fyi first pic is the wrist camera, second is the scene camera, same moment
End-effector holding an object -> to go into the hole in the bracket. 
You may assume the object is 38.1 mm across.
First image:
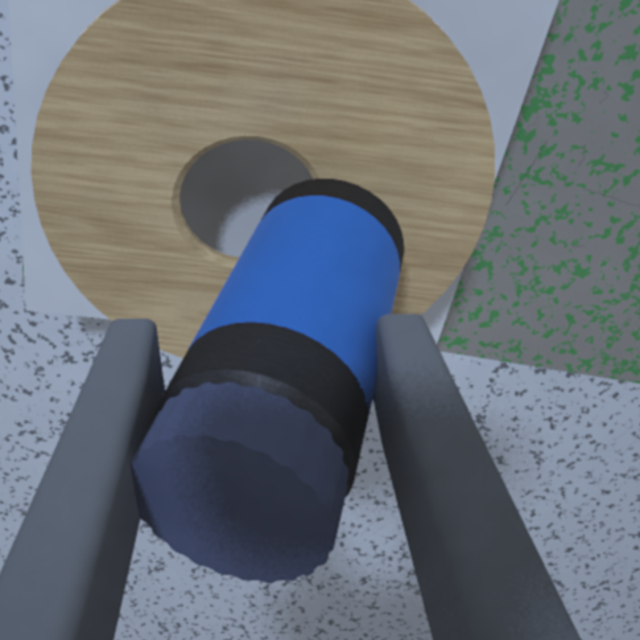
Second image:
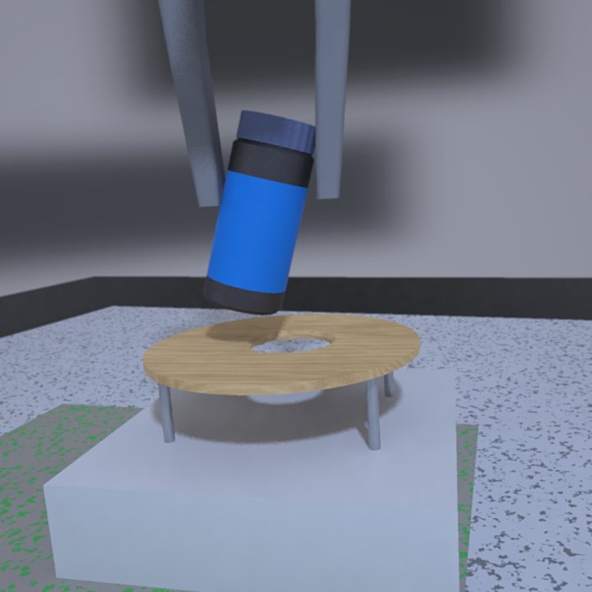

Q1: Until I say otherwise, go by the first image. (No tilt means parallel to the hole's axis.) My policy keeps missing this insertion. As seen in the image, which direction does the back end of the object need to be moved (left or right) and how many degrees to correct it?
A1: Right, 16.3 degrees
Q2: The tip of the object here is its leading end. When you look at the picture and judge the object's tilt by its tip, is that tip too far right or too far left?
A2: The tip is too far right.
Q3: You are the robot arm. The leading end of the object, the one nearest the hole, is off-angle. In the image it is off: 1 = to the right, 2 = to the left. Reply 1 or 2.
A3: 1
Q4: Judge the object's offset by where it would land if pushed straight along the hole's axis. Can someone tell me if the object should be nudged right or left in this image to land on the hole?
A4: It should be nudged left.
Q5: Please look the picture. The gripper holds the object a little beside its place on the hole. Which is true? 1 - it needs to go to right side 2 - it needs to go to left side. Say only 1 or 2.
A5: 2
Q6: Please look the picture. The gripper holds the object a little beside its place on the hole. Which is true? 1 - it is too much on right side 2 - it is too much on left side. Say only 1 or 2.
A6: 1
